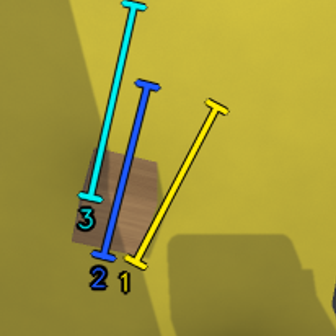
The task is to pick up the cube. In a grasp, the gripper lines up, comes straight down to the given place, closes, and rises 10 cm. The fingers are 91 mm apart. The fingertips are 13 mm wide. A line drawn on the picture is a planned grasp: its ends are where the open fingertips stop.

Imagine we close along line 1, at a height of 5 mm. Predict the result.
A finger catches its edge, and pushes it aside.
